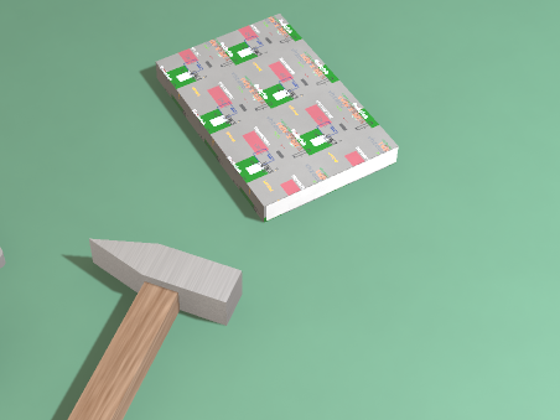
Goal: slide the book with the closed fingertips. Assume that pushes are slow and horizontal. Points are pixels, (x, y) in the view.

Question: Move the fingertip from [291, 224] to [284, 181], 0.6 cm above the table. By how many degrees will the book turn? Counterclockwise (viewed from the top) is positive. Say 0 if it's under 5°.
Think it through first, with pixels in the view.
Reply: In the view, it goes mostly up.
The center of mass is at [272, 110].
The push's line passes through the center of mass.
Pushing up, through the center of mass, slides it with almost no turn.
Answer: 0
